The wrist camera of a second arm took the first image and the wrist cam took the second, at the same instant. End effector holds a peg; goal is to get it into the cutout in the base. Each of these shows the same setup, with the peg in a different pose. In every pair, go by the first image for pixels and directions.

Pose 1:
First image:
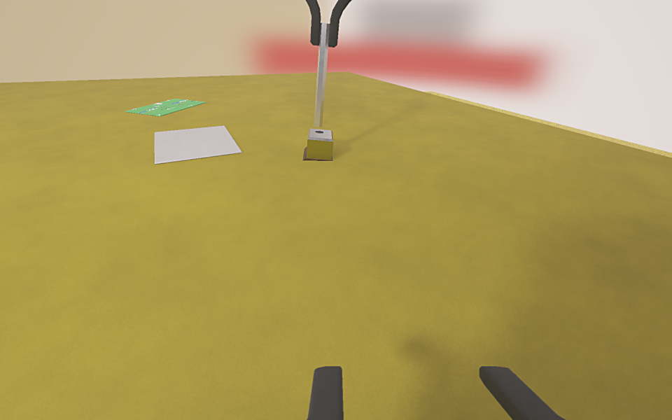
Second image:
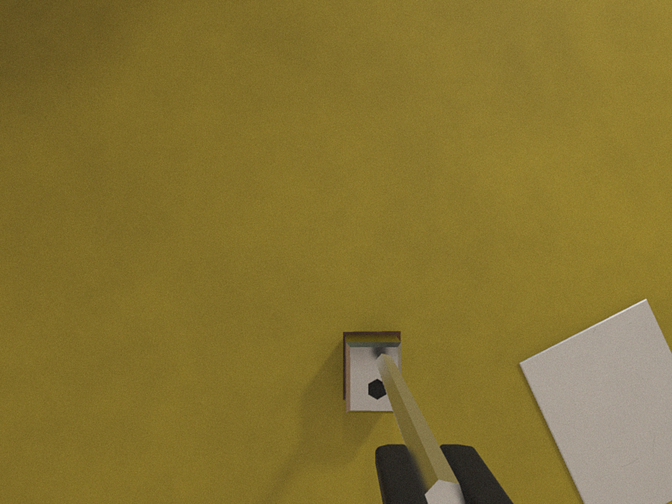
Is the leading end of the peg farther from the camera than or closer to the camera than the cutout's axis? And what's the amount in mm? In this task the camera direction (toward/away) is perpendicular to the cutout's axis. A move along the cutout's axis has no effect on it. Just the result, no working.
12.6 mm closer
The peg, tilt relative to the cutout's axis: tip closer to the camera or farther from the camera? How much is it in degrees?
2° closer
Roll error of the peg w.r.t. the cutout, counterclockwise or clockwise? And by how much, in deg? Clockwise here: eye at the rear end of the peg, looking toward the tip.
18° counterclockwise
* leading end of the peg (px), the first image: [318, 126]
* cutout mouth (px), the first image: [319, 132]
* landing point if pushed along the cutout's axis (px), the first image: [317, 136]
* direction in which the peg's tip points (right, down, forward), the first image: [-0.10, 0.88, 0.46]

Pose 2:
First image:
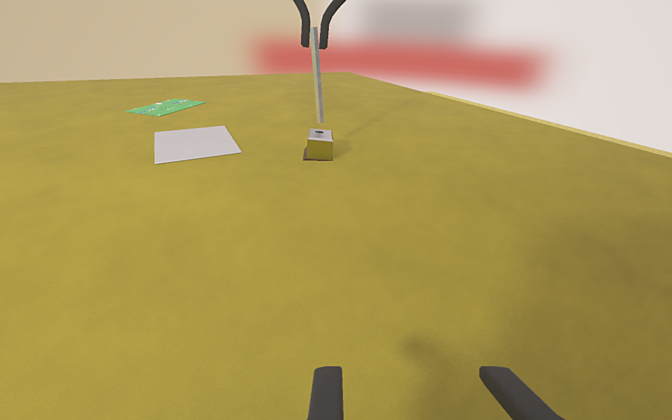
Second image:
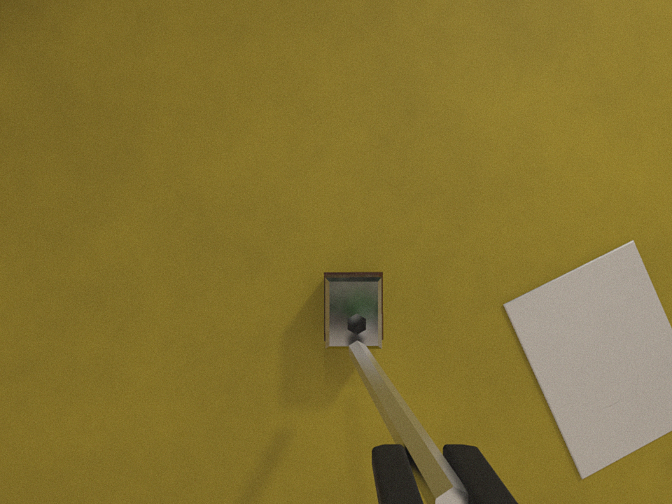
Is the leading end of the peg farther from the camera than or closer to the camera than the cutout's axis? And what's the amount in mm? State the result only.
8.1 mm farther
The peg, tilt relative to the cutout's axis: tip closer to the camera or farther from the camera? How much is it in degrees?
5° closer
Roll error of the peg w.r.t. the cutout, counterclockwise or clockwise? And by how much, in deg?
0°
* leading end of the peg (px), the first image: [320, 122]
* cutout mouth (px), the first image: [319, 132]
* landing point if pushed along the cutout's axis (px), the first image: [319, 129]
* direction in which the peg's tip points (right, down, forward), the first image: [0.05, 0.90, 0.43]

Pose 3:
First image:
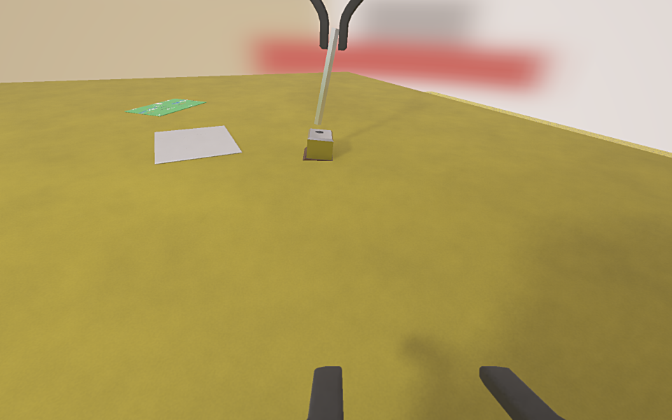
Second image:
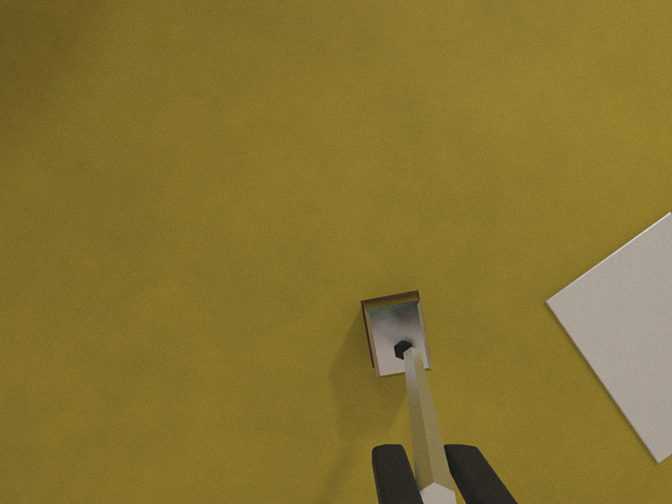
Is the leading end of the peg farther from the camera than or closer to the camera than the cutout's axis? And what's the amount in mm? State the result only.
0.7 mm farther
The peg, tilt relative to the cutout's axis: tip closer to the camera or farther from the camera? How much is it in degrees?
1° closer
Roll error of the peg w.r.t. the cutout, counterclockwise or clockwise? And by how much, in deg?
1° clockwise
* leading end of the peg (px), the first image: [317, 123]
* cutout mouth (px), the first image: [319, 132]
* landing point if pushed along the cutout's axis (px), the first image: [317, 131]
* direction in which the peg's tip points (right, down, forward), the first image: [-0.21, 0.85, 0.47]

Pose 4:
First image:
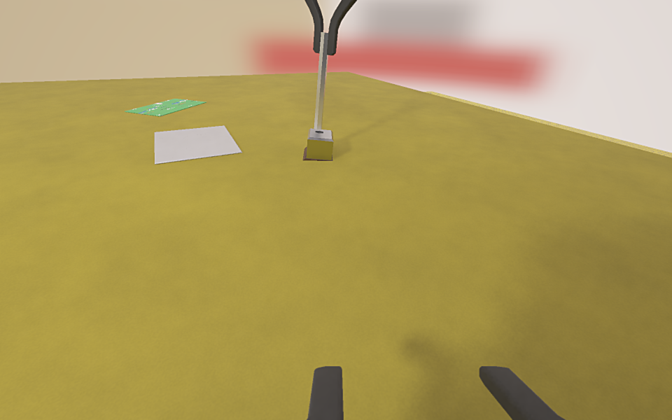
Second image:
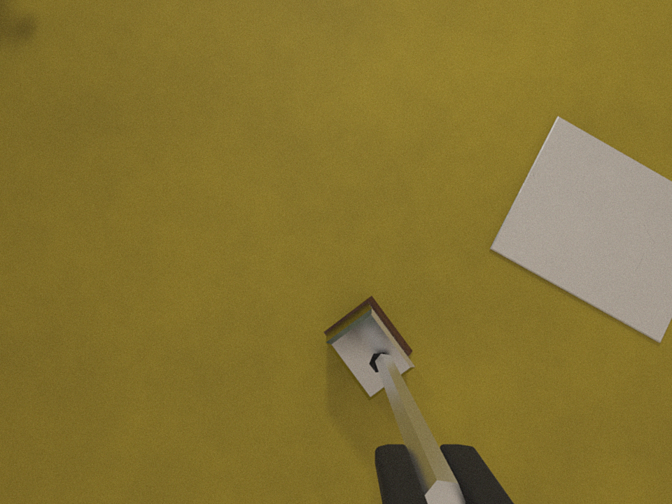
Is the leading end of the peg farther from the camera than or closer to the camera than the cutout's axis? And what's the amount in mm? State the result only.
0.2 mm farther
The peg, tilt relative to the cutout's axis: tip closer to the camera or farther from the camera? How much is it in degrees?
0°
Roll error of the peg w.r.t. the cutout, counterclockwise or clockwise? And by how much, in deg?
15° clockwise
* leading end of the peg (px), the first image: [317, 128]
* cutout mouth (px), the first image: [319, 132]
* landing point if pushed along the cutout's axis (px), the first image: [317, 131]
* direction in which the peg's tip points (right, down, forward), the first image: [-0.11, 0.86, 0.49]

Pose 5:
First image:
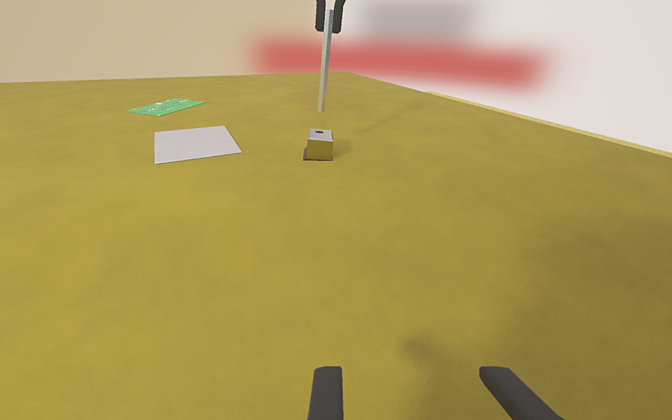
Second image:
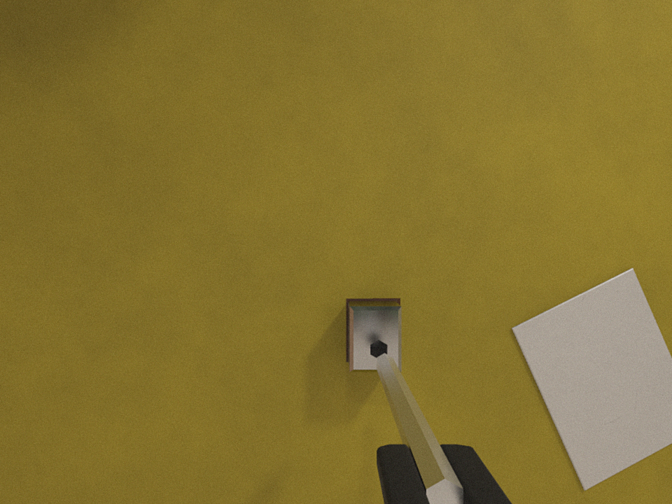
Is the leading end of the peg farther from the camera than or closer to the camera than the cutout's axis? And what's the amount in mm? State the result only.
0.0 mm
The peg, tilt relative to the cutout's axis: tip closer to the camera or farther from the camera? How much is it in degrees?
0°
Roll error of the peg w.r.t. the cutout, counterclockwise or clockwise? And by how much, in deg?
0°
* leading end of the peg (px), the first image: [321, 111]
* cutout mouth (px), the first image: [319, 132]
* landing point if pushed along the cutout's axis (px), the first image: [319, 132]
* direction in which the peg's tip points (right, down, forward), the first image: [-0.11, 0.86, 0.49]
